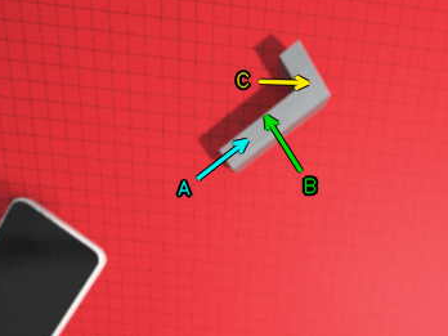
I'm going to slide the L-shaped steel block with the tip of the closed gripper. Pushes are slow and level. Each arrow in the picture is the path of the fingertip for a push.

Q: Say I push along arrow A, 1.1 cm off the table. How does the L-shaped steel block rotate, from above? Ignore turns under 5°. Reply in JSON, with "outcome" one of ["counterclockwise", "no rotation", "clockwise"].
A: {"outcome": "no rotation"}
